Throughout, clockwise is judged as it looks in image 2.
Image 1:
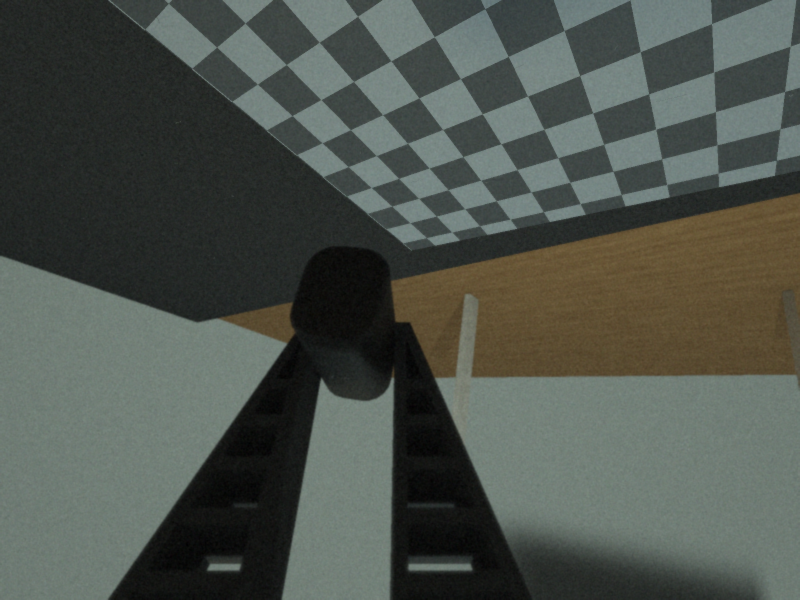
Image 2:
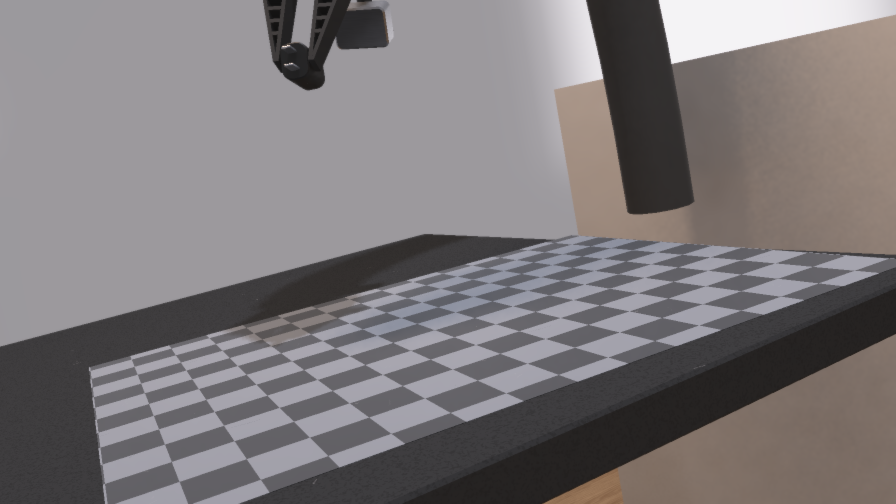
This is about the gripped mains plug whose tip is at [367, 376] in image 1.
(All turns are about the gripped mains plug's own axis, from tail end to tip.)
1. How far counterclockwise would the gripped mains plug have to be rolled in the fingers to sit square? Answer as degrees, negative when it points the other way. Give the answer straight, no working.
-9

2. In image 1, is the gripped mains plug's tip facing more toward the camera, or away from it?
Away
